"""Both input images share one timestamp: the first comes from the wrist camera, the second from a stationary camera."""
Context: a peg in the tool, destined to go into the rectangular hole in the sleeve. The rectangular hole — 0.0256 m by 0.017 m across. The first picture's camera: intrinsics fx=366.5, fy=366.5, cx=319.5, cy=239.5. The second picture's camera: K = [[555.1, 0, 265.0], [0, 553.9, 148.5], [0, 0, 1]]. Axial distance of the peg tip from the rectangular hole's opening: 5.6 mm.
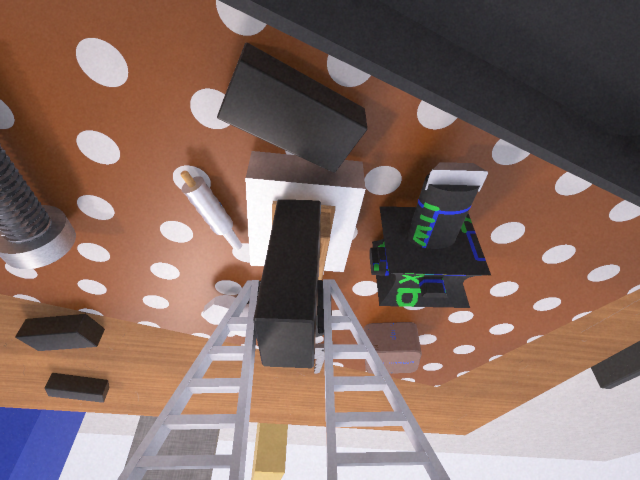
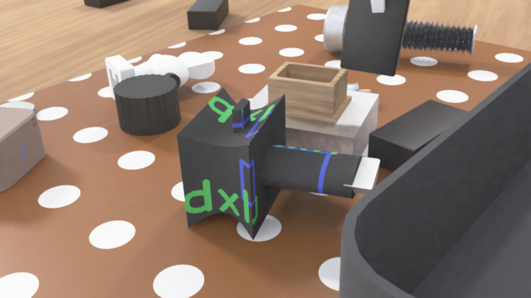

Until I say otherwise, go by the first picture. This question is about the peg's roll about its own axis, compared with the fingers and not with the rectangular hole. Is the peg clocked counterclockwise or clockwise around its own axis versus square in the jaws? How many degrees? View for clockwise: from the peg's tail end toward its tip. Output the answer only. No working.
0°
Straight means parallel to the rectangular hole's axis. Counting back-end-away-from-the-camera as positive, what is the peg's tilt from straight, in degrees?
-5 degrees
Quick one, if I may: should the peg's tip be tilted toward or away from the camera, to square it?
Toward
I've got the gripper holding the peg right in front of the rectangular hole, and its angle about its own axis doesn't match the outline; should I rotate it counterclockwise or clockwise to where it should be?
Rotate it 6° clockwise.
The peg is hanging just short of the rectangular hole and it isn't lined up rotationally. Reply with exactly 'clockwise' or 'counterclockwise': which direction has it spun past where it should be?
counterclockwise
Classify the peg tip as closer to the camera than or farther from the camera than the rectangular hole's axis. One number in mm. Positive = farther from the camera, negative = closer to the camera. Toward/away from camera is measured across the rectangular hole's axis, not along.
-27
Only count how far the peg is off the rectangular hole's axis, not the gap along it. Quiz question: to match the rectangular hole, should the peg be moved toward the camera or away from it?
Away from it
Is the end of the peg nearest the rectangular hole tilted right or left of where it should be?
right
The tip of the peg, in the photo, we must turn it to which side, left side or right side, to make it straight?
left
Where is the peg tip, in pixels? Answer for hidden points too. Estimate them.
(299, 225)
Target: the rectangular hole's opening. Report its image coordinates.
(299, 260)
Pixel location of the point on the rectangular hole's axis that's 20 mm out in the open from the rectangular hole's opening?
(297, 300)
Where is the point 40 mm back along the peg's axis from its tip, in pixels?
(288, 319)
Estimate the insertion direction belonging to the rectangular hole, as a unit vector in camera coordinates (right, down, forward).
[0.01, -0.75, 0.66]
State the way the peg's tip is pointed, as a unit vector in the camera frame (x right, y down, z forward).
[0.04, -0.68, 0.73]
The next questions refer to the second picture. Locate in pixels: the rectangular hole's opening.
(308, 73)
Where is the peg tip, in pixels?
(368, 67)
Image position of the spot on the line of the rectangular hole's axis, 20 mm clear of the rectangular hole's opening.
(308, 30)
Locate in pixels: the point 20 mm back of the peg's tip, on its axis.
(376, 22)
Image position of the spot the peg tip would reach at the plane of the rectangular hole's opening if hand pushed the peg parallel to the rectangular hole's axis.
(368, 79)
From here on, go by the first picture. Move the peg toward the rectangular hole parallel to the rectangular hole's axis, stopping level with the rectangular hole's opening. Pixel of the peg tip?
(300, 214)
